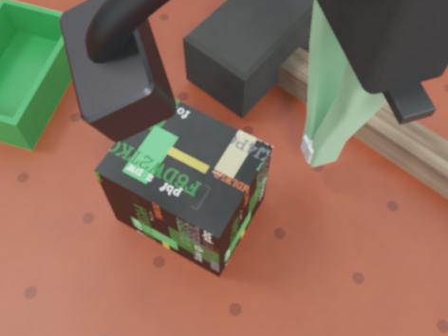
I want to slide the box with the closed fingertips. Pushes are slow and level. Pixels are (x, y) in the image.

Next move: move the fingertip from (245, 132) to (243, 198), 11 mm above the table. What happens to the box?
It slides, and turns clockwise by about 30° (seen from above).
